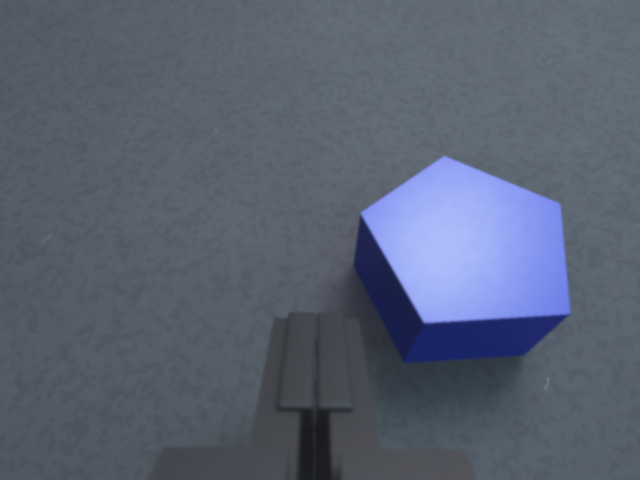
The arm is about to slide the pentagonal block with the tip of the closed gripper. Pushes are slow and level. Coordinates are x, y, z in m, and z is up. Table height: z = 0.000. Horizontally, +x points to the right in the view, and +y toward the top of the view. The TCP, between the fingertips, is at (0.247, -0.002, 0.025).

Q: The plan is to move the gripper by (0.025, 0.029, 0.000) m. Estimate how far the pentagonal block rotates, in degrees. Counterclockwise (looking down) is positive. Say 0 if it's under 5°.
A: -10
